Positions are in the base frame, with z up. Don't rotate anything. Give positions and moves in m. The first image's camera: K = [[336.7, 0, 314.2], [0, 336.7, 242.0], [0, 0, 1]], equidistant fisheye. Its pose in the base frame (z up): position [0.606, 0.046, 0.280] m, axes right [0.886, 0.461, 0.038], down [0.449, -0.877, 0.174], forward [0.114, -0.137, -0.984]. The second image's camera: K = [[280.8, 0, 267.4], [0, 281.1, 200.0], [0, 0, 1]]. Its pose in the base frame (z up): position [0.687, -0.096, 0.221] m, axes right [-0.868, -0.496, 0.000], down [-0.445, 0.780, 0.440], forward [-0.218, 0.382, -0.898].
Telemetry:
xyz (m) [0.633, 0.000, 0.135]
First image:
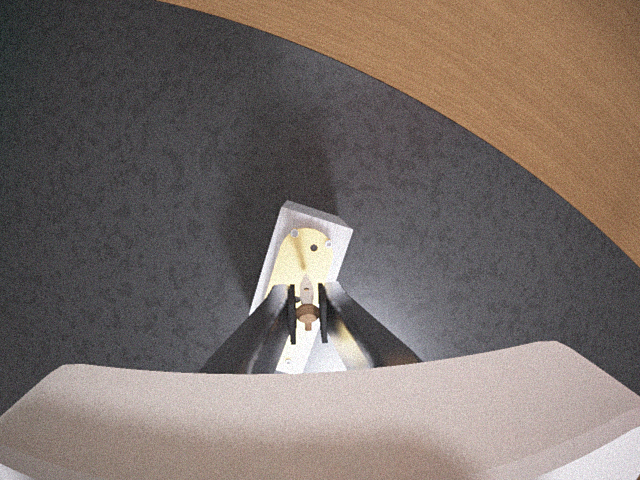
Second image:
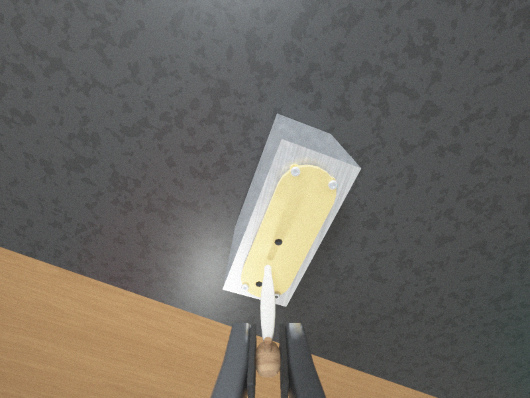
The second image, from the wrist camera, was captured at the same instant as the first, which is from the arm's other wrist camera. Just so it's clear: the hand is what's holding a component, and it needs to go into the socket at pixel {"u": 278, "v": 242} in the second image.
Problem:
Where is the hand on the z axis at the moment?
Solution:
0.135 m

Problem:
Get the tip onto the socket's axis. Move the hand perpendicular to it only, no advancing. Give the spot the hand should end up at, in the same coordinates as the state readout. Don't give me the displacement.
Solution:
[0.635, -0.016, 0.135]
